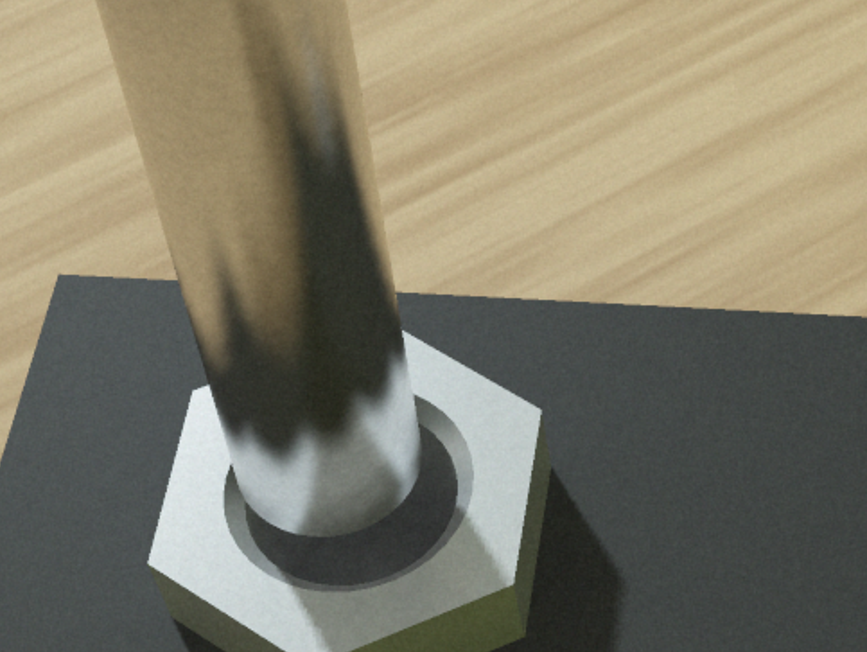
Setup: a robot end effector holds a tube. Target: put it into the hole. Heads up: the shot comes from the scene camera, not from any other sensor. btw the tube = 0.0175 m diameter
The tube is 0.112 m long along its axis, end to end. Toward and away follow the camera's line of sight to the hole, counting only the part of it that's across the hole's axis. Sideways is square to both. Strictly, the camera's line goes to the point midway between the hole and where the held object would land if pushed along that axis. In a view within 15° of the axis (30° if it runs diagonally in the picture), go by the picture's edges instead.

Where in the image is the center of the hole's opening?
(348, 485)
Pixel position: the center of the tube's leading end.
(328, 457)
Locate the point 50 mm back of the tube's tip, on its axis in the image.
(247, 106)
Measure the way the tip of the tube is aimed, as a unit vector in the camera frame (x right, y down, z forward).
[-0.05, 0.54, 0.84]
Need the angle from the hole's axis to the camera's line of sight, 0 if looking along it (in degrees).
35 degrees
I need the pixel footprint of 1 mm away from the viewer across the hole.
8.7
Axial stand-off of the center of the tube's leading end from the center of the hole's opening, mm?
2.2 mm
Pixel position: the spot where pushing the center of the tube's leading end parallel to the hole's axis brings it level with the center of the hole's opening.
(332, 470)
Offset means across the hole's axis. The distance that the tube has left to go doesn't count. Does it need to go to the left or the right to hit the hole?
right
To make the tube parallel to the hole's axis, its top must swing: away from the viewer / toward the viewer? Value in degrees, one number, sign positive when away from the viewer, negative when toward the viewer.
2
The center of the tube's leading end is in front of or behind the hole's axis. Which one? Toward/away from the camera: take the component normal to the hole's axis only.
Behind
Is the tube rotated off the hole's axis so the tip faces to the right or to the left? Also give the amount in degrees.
Left, 2 degrees
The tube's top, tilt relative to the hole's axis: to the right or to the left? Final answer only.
Right
